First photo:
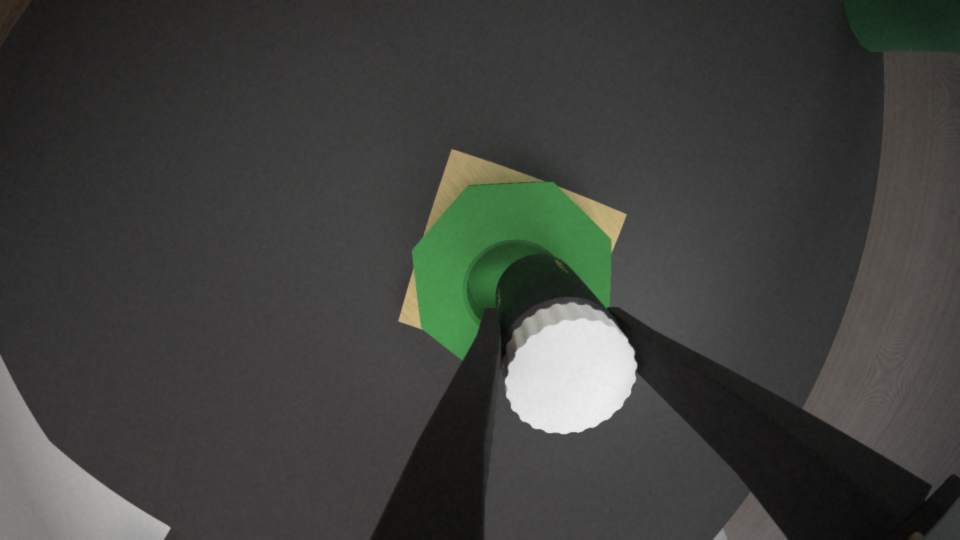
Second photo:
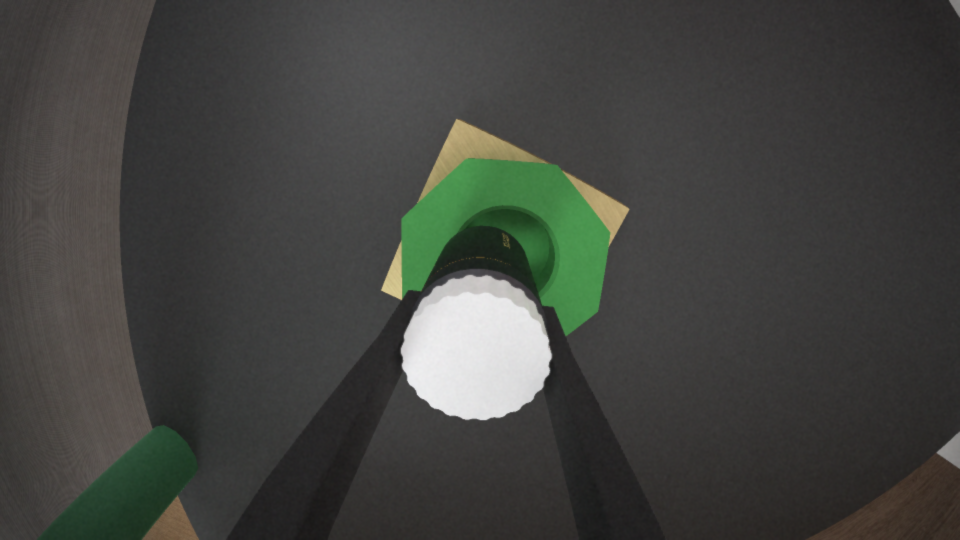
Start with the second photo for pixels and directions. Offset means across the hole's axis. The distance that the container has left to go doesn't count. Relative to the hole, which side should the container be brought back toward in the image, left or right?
Right

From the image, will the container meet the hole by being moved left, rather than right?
No

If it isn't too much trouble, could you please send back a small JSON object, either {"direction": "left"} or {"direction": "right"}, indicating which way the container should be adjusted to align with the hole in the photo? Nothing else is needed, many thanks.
{"direction": "right"}
